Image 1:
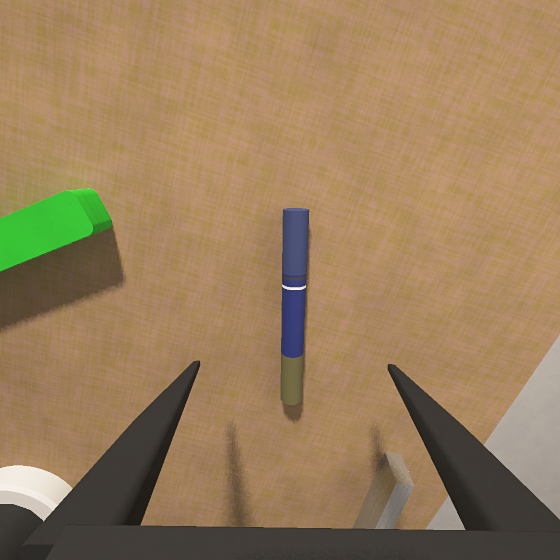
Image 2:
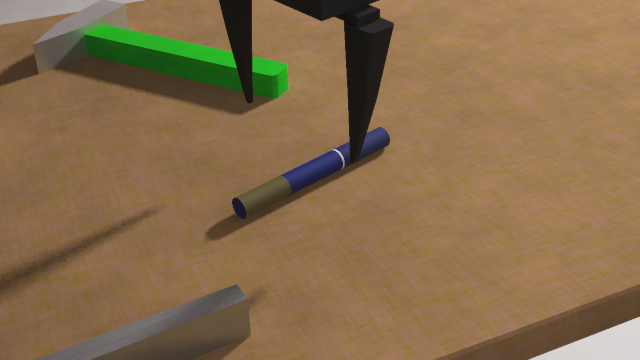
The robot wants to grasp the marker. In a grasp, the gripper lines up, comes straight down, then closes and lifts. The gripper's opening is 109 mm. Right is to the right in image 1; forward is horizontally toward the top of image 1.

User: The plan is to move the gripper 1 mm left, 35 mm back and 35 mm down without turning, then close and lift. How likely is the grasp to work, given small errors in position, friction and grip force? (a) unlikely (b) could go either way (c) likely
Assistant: b

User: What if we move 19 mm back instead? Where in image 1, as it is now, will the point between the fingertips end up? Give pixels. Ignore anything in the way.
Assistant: [293, 392]

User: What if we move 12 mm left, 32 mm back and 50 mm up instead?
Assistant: [272, 485]
